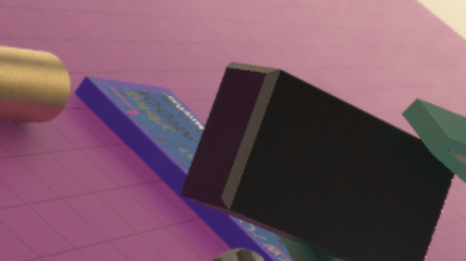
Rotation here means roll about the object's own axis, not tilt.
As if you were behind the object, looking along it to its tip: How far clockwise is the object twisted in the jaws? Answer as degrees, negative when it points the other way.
28
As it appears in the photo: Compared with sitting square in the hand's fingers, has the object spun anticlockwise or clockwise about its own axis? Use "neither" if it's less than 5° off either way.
Anticlockwise
